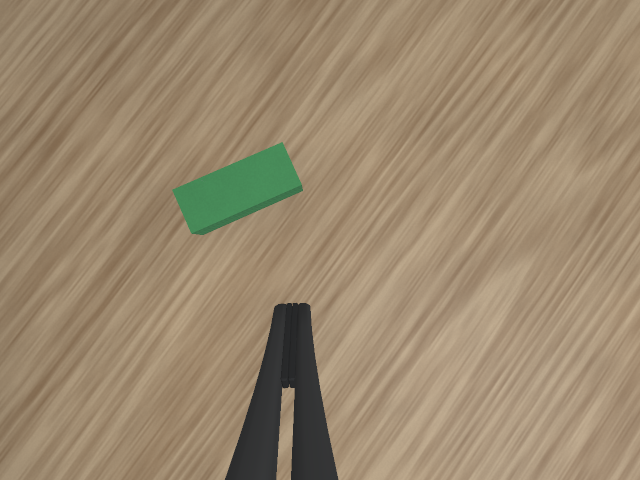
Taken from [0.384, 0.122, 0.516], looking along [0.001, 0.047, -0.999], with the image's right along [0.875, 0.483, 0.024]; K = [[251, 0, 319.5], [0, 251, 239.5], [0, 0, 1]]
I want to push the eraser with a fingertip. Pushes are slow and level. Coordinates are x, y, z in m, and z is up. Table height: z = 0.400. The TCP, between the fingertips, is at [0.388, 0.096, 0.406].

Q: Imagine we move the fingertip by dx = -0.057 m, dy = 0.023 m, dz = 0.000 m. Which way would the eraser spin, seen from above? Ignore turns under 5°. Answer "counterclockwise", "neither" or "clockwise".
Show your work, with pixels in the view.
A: The push goes from [292, 307] to [204, 197].
In the view, it goes mostly up.
The center of mass is at [241, 190].
The push's line passes left of the center of mass.
Pushing up, left of the center of mass, turns it clockwise.
Answer: clockwise

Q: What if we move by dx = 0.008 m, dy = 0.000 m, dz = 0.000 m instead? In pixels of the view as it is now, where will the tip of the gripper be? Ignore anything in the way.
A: [309, 316]

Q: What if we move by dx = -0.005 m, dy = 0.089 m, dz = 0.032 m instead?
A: [404, 79]
